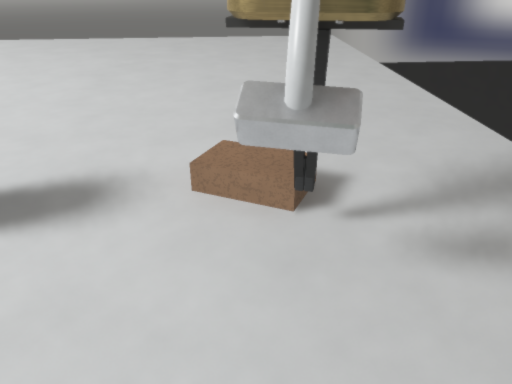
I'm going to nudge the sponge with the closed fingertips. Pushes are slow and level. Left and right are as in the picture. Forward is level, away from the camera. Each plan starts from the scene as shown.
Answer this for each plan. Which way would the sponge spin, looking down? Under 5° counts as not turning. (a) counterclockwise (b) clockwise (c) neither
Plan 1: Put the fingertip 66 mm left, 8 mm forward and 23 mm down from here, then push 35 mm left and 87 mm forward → b
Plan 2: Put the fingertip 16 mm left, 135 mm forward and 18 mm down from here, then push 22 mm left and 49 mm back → a
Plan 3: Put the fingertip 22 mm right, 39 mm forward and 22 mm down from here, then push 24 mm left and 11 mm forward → c
